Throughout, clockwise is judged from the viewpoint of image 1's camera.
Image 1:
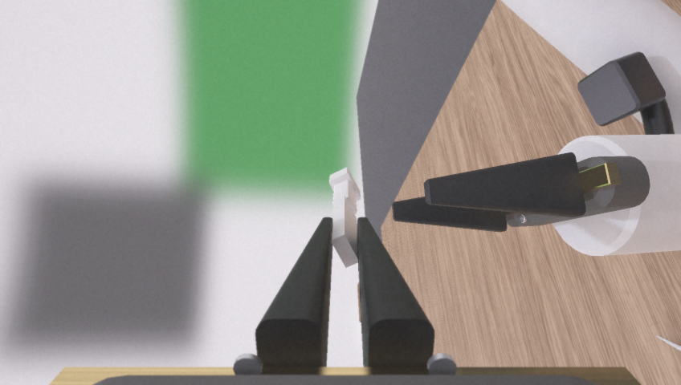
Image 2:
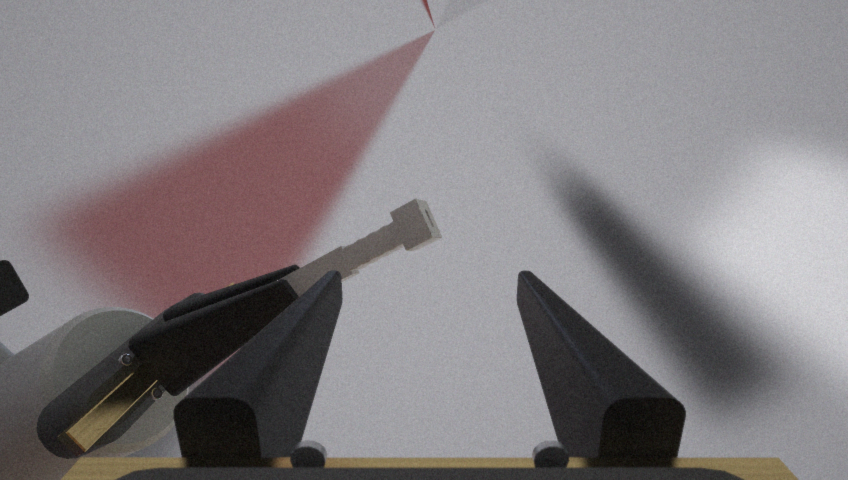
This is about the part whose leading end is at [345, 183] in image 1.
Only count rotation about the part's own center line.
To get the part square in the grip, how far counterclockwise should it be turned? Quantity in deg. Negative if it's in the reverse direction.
-26

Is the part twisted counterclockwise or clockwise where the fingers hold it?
Counterclockwise
